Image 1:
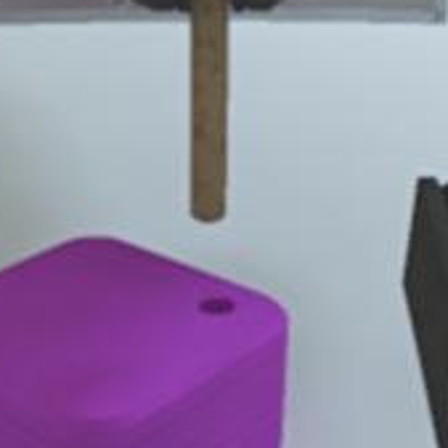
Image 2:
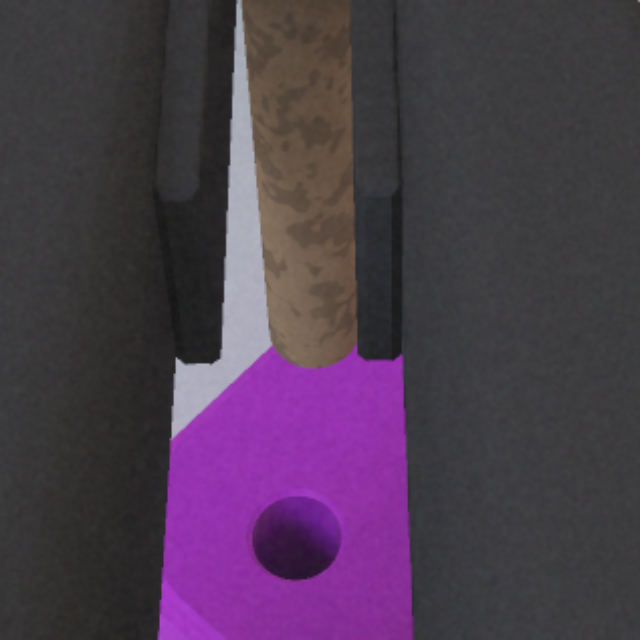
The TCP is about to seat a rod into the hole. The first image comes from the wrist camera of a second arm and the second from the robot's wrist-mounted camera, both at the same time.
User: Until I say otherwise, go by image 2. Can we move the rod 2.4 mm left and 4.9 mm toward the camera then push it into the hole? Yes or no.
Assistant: Yes. It's already straight, so go ahead.
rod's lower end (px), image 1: [208, 217]
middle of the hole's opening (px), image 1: [216, 304]
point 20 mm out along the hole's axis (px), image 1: [218, 206]
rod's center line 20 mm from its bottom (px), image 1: [209, 109]
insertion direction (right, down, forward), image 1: [0.00, 0.88, 0.47]
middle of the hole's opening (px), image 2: [296, 534]
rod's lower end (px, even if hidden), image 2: [314, 335]
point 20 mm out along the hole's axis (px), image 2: [285, 396]
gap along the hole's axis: 20.0 mm
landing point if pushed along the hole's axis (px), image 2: [322, 475]
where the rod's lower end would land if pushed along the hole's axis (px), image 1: [206, 317]
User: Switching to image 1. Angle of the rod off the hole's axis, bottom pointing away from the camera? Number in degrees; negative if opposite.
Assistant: 0
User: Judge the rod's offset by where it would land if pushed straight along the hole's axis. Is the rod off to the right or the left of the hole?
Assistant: It's off to the left.
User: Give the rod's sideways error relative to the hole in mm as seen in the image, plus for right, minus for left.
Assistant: -1.7 mm
